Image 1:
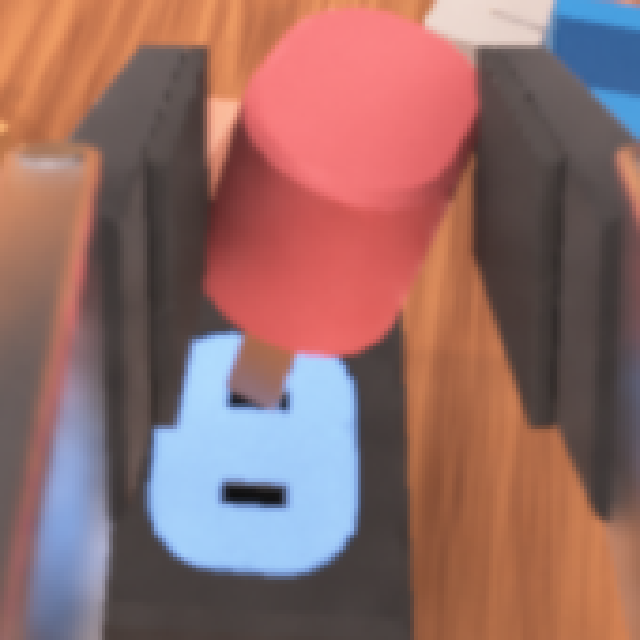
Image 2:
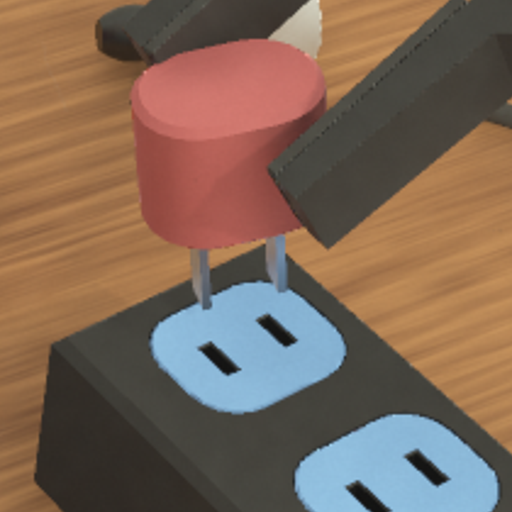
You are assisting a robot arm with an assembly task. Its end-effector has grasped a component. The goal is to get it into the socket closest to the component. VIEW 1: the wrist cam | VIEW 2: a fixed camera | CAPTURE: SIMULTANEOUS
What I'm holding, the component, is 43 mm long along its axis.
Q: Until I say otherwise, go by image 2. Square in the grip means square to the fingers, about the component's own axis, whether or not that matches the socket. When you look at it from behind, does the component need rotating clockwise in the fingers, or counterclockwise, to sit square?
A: counterclockwise

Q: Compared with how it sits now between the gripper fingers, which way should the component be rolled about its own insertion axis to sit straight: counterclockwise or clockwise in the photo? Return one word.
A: counterclockwise

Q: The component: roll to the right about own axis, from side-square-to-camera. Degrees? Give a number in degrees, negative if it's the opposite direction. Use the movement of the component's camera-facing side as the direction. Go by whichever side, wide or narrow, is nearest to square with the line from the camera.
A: 15

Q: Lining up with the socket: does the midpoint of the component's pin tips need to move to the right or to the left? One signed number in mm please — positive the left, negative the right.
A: -3.0

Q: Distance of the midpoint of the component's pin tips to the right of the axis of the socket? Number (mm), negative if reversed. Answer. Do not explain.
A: -3.0

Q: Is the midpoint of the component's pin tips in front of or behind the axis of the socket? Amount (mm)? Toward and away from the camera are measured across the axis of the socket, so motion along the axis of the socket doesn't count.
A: 2.2 mm in front

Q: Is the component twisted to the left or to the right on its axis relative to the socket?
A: Left

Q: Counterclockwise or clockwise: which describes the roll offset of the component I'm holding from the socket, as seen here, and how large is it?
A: Clockwise, 23°.

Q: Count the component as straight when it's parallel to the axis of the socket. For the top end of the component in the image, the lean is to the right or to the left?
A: left

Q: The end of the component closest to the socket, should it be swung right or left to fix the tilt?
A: It should be swung left.
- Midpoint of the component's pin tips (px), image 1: (273, 358)
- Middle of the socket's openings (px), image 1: (256, 444)
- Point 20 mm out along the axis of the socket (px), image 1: (271, 356)
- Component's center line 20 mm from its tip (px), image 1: (316, 245)
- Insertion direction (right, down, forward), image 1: [-0.11, 0.71, 0.69]
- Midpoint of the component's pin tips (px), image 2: (239, 290)
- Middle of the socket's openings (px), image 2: (247, 344)
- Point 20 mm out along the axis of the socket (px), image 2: (264, 257)
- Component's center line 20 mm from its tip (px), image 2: (234, 196)
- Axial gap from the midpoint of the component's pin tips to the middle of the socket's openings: 13.7 mm
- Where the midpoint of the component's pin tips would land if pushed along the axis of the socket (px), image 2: (228, 349)
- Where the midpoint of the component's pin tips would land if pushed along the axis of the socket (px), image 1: (263, 418)

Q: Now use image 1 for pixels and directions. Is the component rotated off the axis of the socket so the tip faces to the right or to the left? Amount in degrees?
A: 7° left

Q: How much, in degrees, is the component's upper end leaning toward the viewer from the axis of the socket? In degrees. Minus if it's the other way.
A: -7
